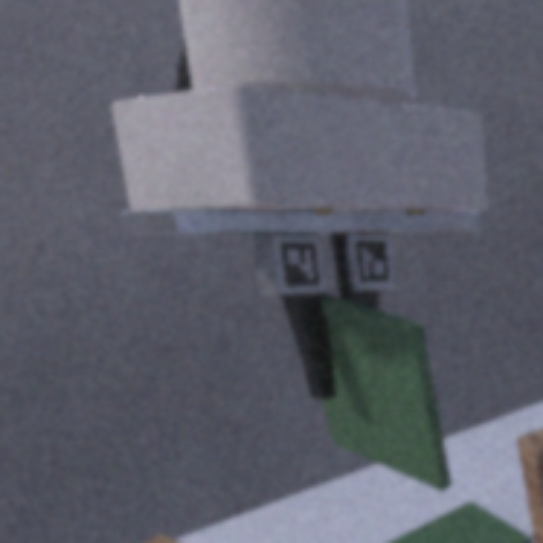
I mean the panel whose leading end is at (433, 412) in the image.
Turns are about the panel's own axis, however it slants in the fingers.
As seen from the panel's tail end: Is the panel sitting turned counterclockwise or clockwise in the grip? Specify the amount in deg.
Clockwise, 15°
